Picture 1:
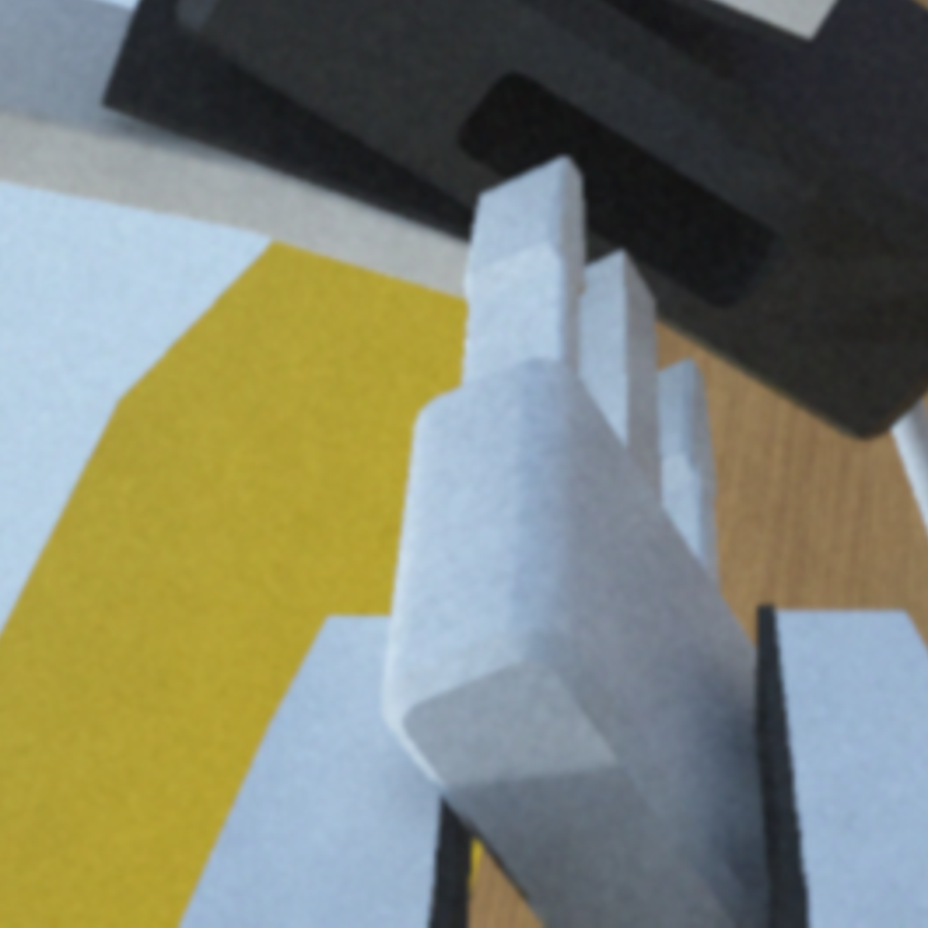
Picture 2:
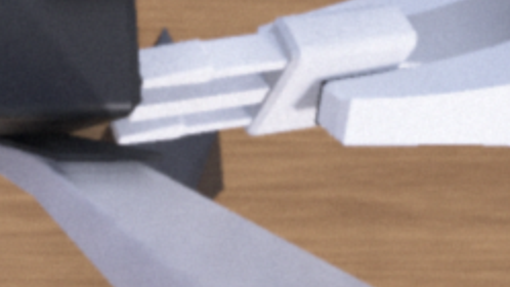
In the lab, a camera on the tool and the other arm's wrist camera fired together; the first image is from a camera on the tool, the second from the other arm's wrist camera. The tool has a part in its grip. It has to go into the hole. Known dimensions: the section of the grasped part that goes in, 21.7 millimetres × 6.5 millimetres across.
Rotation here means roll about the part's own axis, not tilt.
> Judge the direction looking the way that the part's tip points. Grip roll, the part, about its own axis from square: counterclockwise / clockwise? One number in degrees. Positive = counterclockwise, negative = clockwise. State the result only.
27.2
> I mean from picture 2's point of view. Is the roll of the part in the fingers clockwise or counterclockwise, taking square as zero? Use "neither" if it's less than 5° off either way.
clockwise
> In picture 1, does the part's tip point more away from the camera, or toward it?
away
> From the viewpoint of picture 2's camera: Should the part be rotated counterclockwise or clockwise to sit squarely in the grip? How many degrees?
counterclockwise, 27.2°
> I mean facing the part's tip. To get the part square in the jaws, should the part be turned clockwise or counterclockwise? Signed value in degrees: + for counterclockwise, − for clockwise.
27.2
